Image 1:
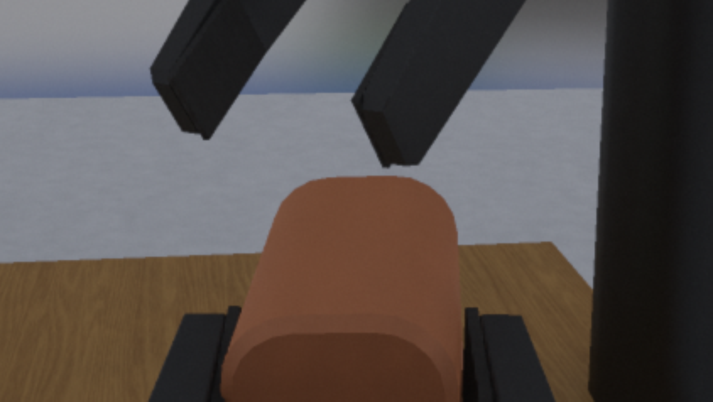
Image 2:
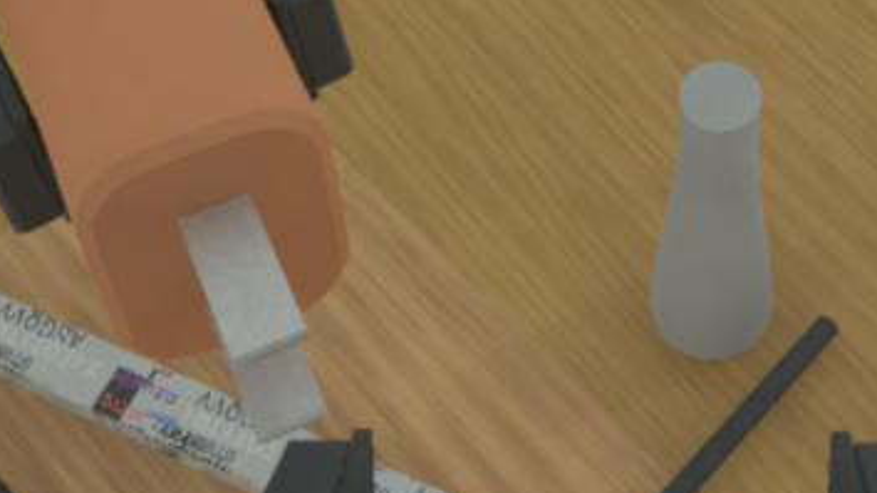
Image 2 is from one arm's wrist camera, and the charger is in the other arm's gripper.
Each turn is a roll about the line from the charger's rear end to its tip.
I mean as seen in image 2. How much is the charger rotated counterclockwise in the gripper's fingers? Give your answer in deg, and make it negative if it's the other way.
-4
